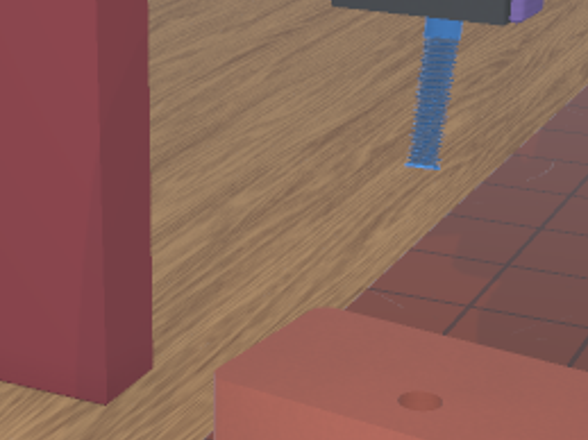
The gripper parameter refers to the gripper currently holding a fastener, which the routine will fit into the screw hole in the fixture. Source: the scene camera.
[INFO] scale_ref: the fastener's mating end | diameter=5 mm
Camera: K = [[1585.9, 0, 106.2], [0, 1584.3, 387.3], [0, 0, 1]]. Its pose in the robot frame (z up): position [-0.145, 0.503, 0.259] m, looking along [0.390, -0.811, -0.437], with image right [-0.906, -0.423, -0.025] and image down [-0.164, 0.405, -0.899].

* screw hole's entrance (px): [420, 401]
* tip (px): [422, 168]
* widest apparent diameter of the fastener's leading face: 37 px
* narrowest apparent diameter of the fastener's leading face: 0 px
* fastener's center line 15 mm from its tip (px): [439, 54]
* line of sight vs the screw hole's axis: 64°
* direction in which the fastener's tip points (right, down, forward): [-0.12, 0.98, 0.15]
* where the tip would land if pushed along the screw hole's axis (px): [407, 401]
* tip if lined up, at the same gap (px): [436, 167]
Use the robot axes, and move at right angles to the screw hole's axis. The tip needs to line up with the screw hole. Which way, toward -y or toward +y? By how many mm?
-y, 0.7 mm
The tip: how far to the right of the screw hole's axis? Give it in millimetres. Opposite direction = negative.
-1.8
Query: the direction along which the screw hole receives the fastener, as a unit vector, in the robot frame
[0.00, 0.00, -1.00]
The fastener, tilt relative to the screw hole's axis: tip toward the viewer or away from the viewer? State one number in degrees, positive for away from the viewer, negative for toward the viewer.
-18
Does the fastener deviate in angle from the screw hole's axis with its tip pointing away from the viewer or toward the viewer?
toward
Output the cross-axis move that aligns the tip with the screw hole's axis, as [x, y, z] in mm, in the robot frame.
[-1.7, -0.7, 0.0]
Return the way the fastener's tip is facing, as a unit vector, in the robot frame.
[0.00, 0.33, -0.95]
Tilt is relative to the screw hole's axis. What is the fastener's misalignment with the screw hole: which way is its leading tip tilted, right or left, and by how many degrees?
Left, 5 degrees
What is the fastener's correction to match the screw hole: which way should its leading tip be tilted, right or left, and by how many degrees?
Right, 5 degrees
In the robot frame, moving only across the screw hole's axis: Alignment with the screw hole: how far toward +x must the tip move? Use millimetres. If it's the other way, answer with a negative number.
-1.7
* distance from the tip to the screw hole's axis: 1.8 mm
